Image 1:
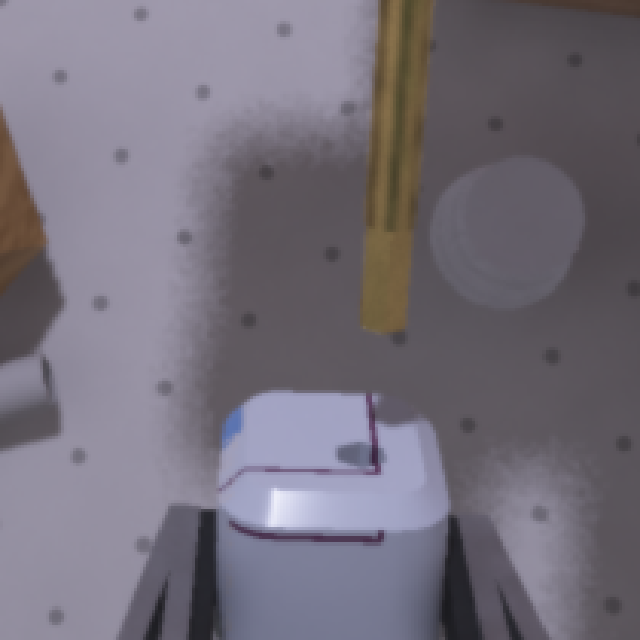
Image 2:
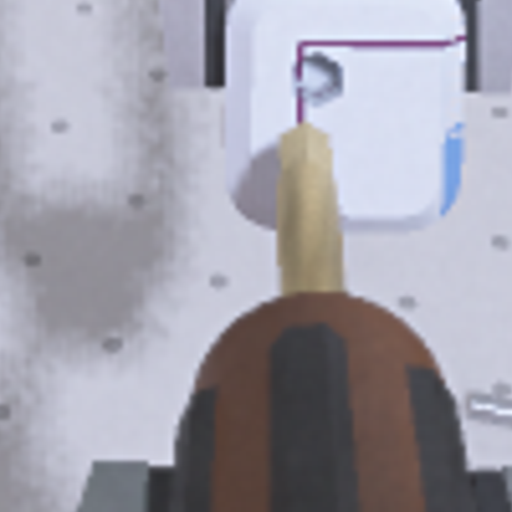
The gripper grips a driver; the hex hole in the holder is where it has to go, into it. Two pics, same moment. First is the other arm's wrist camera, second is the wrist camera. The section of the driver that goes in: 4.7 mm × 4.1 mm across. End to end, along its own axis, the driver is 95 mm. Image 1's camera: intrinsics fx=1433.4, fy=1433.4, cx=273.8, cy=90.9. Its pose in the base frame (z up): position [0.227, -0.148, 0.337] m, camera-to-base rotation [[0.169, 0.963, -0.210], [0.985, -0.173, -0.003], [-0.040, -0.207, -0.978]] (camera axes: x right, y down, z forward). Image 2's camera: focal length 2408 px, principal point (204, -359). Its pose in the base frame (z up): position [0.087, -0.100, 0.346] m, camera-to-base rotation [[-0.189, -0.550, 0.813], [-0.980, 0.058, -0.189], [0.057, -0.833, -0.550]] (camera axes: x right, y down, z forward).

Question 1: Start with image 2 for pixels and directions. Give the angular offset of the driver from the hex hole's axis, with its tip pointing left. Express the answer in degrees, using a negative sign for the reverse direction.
-1.0

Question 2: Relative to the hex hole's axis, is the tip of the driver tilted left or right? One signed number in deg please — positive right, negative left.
1.0

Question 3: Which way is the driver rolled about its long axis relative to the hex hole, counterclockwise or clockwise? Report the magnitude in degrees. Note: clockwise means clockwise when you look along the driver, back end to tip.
0.0°
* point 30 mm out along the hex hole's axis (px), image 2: (333, 201)

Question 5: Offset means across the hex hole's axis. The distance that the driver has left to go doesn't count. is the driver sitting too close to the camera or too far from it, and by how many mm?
too far from the camera, 2 mm
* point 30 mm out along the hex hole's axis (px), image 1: (377, 142)
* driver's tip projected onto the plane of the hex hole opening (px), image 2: (299, 101)
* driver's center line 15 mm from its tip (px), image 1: (393, 168)
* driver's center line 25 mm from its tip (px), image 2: (311, 262)
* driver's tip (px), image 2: (304, 147)
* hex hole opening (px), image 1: (361, 454)
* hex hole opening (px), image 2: (316, 79)
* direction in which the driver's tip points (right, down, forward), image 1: [-0.05, 0.97, 0.26]
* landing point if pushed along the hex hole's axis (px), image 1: (375, 444)
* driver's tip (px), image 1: (382, 325)

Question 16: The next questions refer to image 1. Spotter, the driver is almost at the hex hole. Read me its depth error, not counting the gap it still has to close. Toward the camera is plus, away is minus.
-2 mm
